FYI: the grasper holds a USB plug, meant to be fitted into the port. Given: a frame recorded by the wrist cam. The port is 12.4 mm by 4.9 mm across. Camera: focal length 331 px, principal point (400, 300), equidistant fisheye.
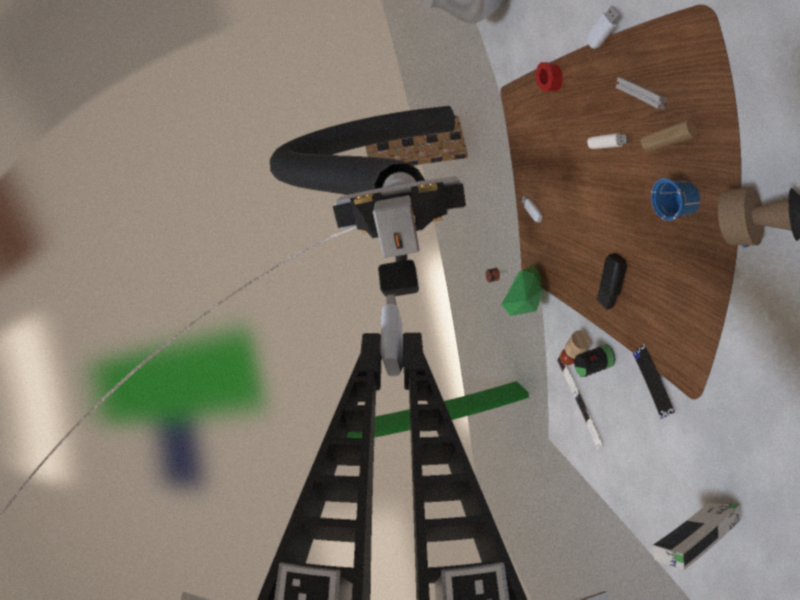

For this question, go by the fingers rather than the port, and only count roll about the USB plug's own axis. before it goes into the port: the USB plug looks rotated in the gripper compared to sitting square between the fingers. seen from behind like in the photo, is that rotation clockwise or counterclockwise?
counterclockwise
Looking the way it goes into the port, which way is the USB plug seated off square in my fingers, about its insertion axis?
Counterclockwise
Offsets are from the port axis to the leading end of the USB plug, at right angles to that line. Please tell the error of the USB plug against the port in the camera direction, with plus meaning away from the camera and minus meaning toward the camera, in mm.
+13.3 mm
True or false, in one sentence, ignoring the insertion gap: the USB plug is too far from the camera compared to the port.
True, it is too far from the camera.
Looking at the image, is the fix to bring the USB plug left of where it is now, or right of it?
The fix is to bring it right.
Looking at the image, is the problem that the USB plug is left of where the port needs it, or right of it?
It's left of it.
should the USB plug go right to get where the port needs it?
yes
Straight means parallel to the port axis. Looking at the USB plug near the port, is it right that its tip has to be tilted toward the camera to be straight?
No
